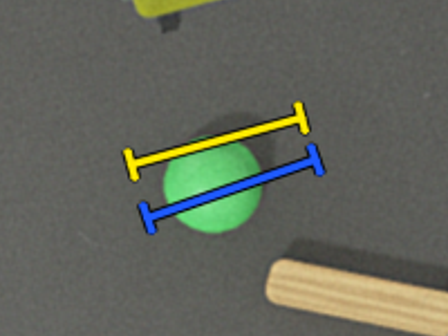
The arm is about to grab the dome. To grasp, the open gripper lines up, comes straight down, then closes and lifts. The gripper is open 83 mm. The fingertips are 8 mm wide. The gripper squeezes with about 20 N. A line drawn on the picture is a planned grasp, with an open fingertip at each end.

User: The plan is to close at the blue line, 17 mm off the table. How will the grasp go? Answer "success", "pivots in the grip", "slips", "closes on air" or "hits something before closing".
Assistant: slips
